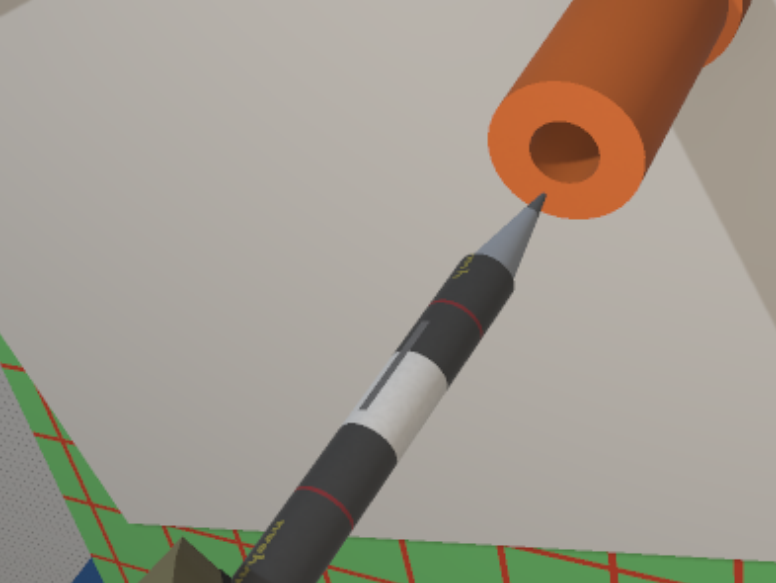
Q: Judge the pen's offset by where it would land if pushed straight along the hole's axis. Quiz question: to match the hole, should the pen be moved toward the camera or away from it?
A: Toward it
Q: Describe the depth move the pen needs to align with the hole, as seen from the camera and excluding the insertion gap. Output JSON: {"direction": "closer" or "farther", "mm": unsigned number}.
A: {"direction": "closer", "mm": 1.3}
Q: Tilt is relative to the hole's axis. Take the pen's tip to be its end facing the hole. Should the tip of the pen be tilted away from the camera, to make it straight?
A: Yes
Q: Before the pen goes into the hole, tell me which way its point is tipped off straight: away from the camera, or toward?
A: Toward
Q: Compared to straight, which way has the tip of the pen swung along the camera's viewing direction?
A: Toward the camera
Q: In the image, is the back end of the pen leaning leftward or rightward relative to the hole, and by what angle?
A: Leftward, 3°
